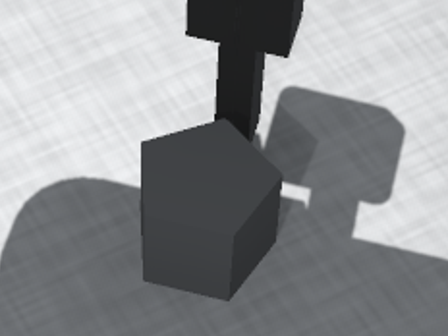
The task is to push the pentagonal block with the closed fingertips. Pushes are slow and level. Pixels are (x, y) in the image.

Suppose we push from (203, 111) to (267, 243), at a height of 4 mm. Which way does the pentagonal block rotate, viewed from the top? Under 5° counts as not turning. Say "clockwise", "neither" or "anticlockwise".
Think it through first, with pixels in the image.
In the image, it goes mostly down.
The center of mass is at (203, 210). Projected to the push's height, it's at (202, 236).
The push's line passes right of the center of mass.
Pushing down, right of the center of mass, turns it clockwise.
Answer: clockwise
